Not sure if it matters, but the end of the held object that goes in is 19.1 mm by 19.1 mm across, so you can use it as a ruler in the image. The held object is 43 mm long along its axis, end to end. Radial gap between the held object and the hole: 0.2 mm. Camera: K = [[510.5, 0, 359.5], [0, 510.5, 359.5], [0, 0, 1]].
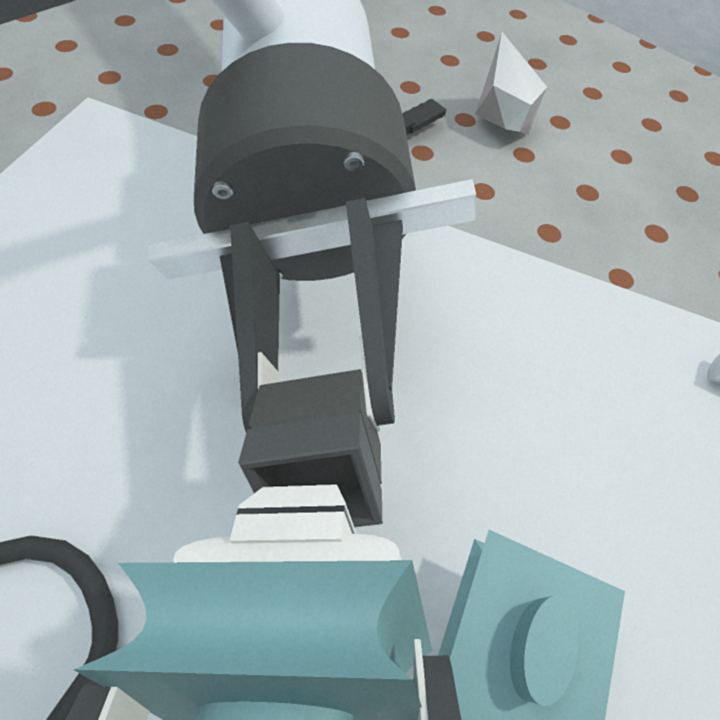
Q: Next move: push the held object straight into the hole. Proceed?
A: Not yet. Swing the held object's rear end 2 deg to the right and 8 deg nearer to the camera, pivoting on its leading end. Turn it 3 deg anticlockwise, as seen from its rear end. Shift the held object 0.9 mm to the right and 2.7 mm further from the camera. Then slide it straight in.
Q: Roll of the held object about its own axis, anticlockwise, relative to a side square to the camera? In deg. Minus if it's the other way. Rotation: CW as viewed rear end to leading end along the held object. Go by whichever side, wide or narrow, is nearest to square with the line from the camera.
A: +18
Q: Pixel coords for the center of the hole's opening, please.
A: [313, 496]
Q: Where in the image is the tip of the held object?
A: [308, 506]
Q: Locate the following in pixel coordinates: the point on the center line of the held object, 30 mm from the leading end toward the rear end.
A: [280, 685]
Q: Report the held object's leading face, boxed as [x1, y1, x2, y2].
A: [262, 485, 350, 525]
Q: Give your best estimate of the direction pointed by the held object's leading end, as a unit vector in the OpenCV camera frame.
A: [0.07, -0.69, 0.72]
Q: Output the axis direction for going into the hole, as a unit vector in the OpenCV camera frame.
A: [0.02, -0.59, 0.81]
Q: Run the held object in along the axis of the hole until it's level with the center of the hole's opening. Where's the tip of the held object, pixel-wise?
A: [310, 487]
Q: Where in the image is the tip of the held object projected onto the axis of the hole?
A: [311, 515]
